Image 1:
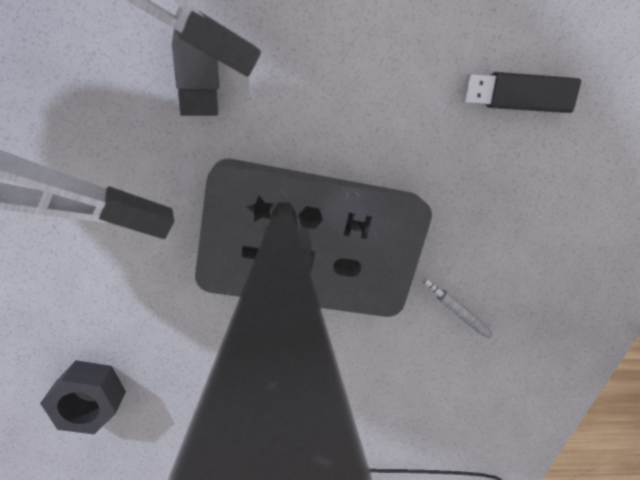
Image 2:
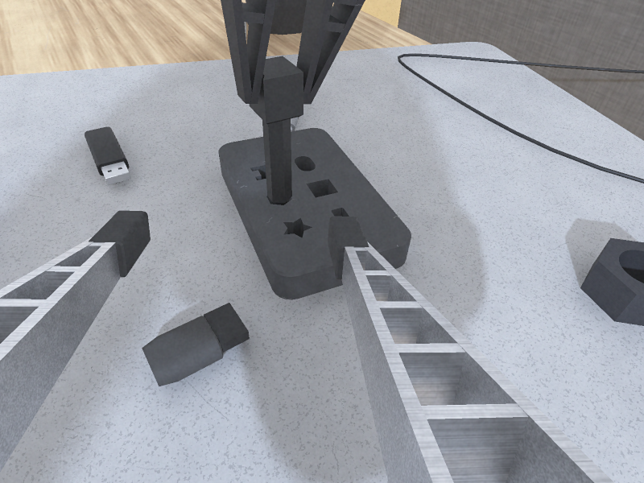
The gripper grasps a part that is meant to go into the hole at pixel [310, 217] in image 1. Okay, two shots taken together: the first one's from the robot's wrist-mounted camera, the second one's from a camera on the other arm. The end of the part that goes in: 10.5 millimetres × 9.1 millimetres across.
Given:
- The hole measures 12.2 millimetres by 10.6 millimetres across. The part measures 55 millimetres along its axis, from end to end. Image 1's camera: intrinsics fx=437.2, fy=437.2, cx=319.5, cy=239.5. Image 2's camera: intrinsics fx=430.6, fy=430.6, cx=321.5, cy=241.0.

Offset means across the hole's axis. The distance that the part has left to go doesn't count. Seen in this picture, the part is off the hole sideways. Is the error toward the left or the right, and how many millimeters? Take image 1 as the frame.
Toward the left, 11.3 mm
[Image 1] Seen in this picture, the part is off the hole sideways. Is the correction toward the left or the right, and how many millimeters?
Toward the right, 11.3 mm
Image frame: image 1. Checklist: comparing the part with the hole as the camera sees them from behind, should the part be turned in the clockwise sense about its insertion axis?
Yes
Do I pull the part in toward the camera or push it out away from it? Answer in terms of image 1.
Push it out away from the camera, 7.9 mm.
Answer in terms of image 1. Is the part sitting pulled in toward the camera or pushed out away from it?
Pulled in toward the camera, 7.9 mm.
